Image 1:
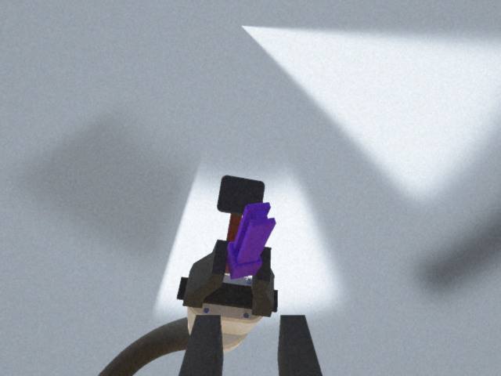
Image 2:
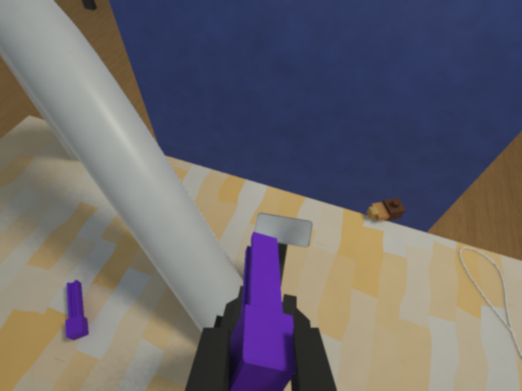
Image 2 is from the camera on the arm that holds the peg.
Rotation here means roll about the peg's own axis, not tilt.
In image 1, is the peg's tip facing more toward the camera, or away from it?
Toward

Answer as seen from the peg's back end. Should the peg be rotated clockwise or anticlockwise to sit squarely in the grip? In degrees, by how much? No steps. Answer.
19° anticlockwise

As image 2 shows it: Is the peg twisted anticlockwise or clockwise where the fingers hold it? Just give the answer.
Clockwise
